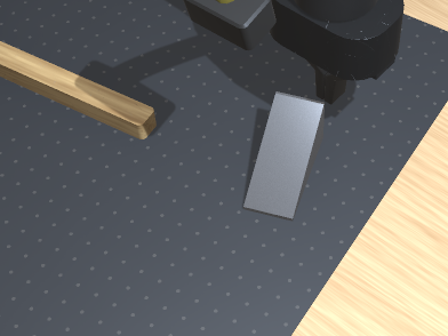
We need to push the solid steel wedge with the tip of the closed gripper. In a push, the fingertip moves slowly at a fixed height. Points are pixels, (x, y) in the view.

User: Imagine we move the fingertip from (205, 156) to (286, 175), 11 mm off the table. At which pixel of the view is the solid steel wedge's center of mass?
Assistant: (289, 148)

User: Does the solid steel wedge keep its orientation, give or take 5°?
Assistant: No
